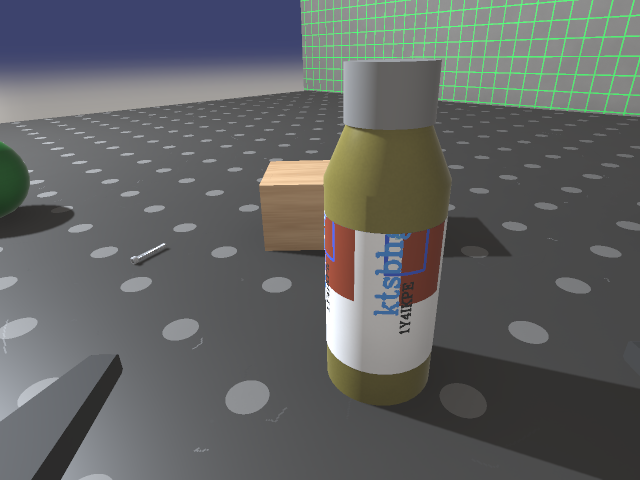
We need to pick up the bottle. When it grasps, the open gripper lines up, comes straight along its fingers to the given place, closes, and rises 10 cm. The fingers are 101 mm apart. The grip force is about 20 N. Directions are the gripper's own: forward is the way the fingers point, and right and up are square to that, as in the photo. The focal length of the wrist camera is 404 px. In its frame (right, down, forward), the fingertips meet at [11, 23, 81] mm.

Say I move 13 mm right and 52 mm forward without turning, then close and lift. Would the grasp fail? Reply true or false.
true

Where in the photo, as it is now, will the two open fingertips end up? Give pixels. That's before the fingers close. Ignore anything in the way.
[232, 245] and [551, 237]

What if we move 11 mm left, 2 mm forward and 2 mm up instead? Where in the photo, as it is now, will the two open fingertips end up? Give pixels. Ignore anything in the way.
[71, 347] and [567, 335]

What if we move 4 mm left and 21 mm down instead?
[125, 434] and [580, 423]

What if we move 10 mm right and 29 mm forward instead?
[204, 284] and [585, 274]
